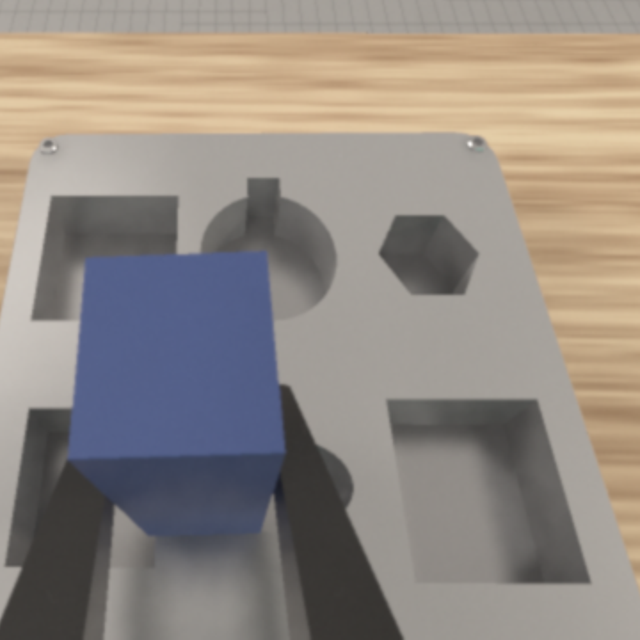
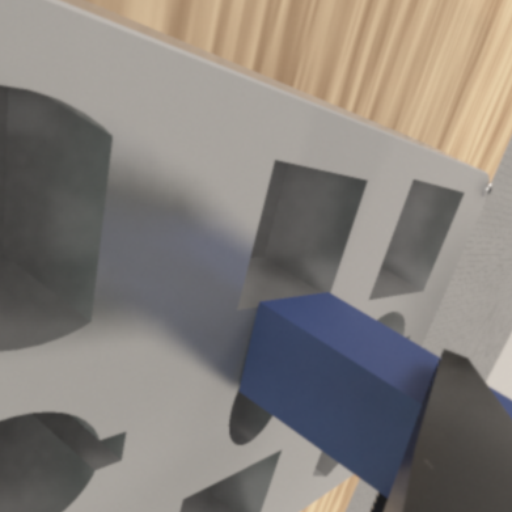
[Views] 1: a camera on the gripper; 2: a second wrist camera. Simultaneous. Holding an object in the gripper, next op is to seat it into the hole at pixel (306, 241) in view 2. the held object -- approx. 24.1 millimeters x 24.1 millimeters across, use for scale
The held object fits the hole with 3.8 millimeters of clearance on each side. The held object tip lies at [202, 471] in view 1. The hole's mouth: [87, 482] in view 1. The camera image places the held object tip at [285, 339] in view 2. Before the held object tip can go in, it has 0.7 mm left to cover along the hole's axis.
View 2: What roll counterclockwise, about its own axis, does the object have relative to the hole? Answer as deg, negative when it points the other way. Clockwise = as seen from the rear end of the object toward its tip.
1
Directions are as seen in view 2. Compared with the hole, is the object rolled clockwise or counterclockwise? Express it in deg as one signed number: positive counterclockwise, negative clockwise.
1
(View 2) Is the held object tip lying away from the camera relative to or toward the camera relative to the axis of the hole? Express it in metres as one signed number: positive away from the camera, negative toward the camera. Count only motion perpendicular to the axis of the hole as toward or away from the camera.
0.0130
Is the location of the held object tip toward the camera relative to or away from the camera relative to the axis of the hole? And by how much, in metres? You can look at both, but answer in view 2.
Away, 0.0130 m
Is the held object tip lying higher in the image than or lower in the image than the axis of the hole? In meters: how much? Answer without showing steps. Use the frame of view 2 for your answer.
Lower, 0.0227 m
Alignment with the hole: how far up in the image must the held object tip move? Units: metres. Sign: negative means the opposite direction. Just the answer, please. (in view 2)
0.0227
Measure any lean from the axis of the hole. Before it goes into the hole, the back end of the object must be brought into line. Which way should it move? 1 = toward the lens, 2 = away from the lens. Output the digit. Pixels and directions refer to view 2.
2
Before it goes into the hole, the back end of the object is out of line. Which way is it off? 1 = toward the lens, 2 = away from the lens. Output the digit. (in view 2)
1
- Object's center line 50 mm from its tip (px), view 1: [191, 420]
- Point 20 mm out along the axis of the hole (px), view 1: [72, 464]
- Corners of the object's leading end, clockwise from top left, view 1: [150, 416], [252, 413], [260, 533], [148, 536]
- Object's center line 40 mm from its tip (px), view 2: [412, 421]
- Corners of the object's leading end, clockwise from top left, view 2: [258, 301], [328, 291], [306, 369], [238, 391]
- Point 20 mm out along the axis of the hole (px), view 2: [375, 281]
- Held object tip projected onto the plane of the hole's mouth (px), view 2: [283, 338]
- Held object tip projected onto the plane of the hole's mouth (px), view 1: [202, 472]
